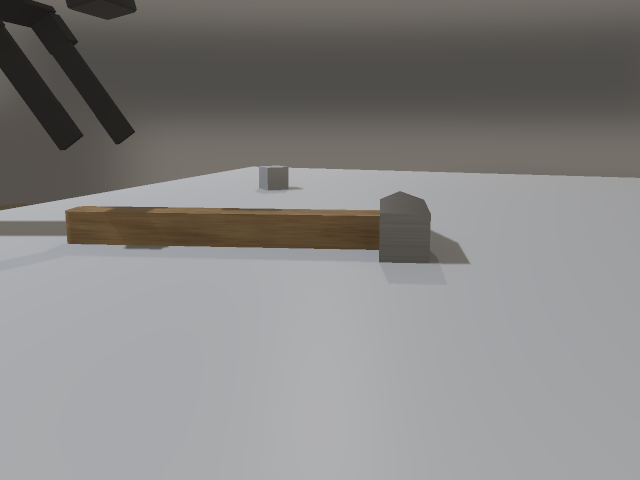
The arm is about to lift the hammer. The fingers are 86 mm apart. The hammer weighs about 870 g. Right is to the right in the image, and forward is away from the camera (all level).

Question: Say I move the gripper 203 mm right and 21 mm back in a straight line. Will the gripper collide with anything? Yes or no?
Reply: No
